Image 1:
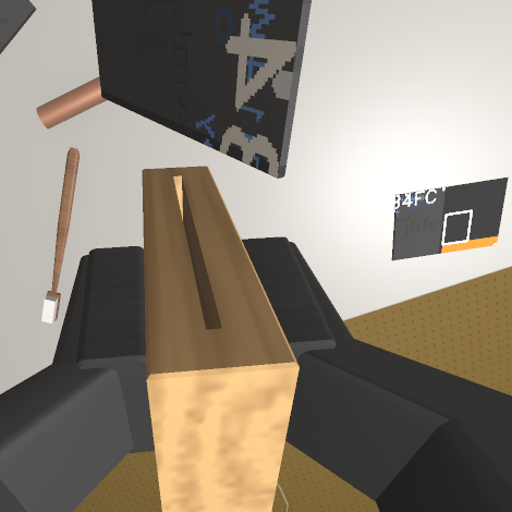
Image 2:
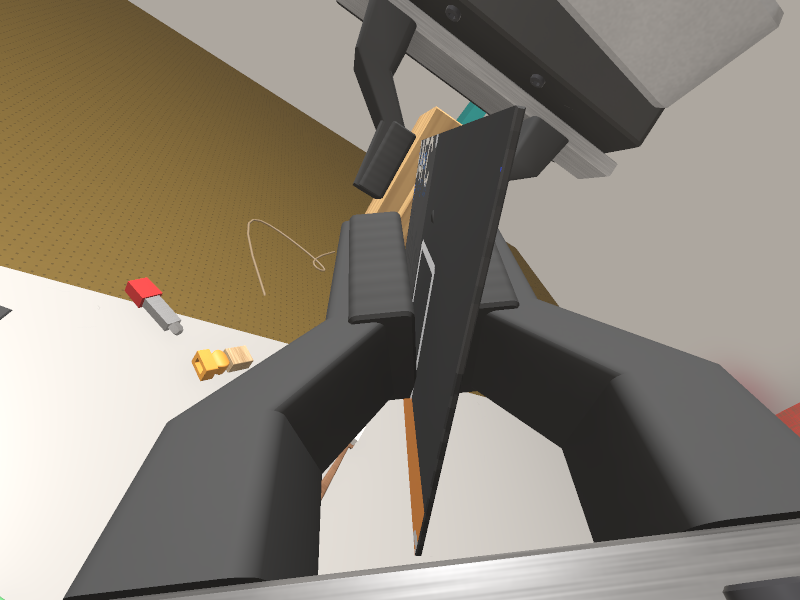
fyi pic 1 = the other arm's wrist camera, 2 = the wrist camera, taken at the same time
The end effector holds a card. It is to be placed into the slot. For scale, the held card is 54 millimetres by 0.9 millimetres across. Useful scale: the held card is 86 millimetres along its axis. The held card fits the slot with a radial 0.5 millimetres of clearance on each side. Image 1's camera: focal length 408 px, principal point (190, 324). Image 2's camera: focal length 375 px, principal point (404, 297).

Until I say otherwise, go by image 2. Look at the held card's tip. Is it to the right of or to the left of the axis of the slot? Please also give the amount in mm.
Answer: 1 mm right
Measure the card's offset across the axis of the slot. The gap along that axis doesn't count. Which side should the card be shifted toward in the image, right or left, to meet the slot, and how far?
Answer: Left, 1 mm
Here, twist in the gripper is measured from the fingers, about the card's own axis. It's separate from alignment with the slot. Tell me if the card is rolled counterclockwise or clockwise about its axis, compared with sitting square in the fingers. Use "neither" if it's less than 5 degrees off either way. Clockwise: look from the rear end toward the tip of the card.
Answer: Clockwise
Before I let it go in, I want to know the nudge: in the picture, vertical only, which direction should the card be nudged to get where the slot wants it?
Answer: Up
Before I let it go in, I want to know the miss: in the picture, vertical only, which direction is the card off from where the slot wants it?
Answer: Down
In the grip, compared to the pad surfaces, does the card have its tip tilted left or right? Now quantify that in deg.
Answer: 1 degree right
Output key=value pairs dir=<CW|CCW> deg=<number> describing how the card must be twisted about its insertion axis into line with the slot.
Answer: dir=CW deg=23
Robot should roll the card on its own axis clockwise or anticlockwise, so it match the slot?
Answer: clockwise
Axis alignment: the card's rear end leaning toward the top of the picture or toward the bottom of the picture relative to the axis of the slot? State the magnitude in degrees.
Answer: 1 degree up
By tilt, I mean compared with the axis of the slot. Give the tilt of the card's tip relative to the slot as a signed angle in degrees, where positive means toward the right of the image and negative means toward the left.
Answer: +2°
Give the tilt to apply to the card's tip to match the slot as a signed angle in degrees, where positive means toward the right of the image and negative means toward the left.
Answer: -2°
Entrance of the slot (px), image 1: (189, 228)
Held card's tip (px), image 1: (165, 125)
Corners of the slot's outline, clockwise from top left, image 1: (173, 177), (181, 176), (221, 325), (205, 326)
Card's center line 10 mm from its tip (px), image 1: (163, 43)
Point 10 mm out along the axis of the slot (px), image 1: (188, 166)
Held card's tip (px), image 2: (409, 230)
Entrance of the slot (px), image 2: (401, 211)
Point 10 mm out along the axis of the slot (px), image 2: (403, 216)
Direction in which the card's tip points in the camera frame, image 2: [-0.05, -0.36, 0.93]
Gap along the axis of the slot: 15 mm
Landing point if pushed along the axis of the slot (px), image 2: (405, 221)
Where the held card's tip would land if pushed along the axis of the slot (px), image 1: (170, 223)
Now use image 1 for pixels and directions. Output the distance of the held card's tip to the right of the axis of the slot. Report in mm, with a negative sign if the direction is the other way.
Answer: -3
